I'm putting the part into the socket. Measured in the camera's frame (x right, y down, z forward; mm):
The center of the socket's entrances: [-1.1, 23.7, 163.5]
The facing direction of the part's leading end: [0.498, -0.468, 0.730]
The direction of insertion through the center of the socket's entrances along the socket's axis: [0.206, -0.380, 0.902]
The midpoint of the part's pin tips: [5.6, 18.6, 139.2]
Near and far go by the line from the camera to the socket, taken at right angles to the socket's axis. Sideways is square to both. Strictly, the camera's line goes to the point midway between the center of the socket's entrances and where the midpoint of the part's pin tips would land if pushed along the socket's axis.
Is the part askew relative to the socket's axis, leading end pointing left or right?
right
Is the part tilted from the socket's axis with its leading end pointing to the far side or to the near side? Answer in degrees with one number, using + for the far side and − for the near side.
-14
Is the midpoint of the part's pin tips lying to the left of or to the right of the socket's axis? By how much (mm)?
6 mm right
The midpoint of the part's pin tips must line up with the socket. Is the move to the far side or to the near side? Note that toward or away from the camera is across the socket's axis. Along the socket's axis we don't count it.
far side
